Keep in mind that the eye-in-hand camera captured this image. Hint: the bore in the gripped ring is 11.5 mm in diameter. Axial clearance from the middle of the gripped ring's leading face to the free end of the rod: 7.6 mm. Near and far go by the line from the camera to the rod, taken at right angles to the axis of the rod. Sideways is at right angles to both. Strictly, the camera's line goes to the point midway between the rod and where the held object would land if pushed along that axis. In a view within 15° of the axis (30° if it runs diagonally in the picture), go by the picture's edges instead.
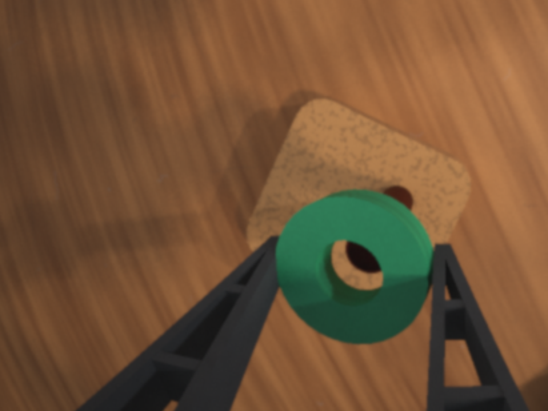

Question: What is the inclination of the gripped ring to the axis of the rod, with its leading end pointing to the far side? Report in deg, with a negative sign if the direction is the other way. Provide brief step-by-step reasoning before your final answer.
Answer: If it were straight, the gripped ring would be seen about 20° from end-on
It's seen about 24° from end-on
Its tail end leans 24 - 20 = 4° to the far side, so its leading end points to the near side
Answer: -4
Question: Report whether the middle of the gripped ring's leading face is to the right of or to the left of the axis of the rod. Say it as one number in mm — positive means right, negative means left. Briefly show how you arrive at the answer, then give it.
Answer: Leading end at (362, 259), rod at (369, 251)
Gap along the axis ≈ 7.6 mm
Pushed straight on, it lands at (368, 248)
Its miss has a component of 1.8 px left
Scale that way ≈ 5.26 px/mm
Offset = 1.8 / 5.26 = 0.3 mm
Answer: -0.3
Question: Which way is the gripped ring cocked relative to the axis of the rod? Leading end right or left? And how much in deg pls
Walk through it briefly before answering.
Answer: Leading end at (362, 259)
10 mm back along its center line: (344, 277)
If it were straight, that would be at (352, 277)
The difference has a component of 6.7 px left
At about 6.35 px/mm, that's 6.7 / 6.35 = 1.1 mm
Its tail end leans asin(1.1 / 10) = 6° that way, so its leading end points right
Answer: Right, 6°
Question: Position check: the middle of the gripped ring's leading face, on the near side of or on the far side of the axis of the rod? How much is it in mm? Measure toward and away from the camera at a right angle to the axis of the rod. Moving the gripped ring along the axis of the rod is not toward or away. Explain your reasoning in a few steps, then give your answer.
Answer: Leading end at (362, 259), rod at (369, 251)
Gap along the axis ≈ 7.6 mm
Pushed straight on, it lands at (368, 248)
Its miss has a component of 2.4 px to the near side
Scale that way ≈ 4.82 px/mm
Offset = 2.4 / 4.82 = 0.5 mm
Answer: Near side, 0.5 mm
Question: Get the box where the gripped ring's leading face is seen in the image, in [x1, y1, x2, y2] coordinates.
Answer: [294, 189, 435, 325]
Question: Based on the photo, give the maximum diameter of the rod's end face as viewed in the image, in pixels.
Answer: 44 px
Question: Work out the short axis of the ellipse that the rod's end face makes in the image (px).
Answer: 40 px
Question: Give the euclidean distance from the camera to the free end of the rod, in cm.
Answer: 10.1 cm
